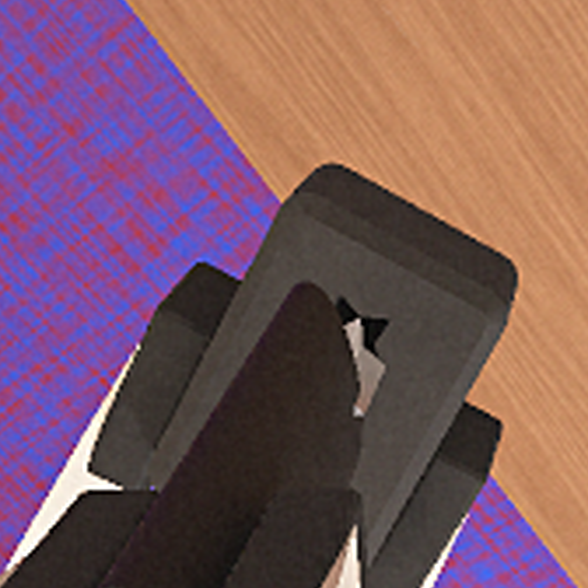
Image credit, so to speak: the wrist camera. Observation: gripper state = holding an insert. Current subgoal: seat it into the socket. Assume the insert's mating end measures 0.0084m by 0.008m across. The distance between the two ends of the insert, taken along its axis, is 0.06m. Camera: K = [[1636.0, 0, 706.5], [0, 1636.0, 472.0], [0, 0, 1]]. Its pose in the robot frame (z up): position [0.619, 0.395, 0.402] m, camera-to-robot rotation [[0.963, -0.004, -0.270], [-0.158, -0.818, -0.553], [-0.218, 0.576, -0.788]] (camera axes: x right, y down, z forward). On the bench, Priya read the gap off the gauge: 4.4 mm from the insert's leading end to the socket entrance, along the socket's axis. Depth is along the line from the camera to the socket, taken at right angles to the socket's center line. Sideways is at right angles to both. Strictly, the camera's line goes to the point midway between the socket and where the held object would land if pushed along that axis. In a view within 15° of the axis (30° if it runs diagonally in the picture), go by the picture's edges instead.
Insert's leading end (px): (339, 353)
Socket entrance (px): (347, 338)
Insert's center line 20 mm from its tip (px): (291, 445)
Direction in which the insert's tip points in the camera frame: [-0.01, -0.44, 0.90]
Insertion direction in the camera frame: [-0.04, -0.37, 0.93]
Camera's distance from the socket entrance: 16.0 cm
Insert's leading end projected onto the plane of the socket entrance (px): (347, 339)
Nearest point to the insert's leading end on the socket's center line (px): (339, 352)
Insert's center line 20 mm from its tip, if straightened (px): (296, 426)
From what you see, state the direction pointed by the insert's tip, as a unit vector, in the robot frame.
[-0.25, -0.13, -0.96]
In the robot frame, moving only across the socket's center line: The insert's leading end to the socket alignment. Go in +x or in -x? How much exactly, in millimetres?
0.1 mm +x
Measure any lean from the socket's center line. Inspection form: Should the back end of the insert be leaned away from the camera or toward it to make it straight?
The back end should be leaned 5° toward the camera.
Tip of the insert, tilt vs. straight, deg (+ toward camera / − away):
5°
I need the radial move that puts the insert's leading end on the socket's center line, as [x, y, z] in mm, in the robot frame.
[0.1, 0.1, 0.0]
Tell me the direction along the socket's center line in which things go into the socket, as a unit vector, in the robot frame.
[-0.28, -0.21, -0.94]
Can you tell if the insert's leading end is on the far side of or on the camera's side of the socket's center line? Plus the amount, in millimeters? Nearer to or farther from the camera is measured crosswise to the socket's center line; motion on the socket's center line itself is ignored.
0.1 mm to the far side
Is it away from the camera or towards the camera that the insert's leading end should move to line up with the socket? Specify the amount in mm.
0.1 mm towards
